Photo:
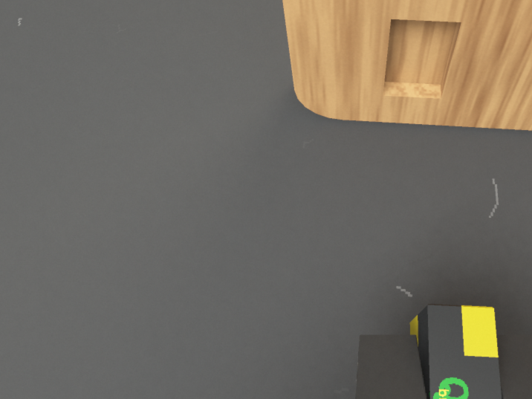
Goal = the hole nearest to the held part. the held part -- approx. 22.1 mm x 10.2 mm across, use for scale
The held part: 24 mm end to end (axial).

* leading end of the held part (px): (447, 315)
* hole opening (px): (418, 62)
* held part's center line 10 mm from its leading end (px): (450, 378)
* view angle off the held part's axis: 82°
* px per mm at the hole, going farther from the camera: 2.8
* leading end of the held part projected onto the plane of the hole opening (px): (437, 66)
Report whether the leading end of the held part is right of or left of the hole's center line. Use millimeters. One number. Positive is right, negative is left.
4.3
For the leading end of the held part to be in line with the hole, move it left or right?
left
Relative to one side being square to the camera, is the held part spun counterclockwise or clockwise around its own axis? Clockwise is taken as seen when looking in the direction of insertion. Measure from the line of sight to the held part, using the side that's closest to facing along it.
clockwise
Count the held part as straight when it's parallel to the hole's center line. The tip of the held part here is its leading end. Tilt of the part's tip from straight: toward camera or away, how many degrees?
Toward, 6°
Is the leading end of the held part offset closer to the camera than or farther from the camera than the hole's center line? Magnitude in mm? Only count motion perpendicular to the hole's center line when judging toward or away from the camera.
farther, 1.7 mm
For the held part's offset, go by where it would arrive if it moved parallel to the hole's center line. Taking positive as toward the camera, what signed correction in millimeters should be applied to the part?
+1.7 mm
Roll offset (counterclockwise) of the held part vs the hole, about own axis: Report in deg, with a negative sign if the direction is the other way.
-1
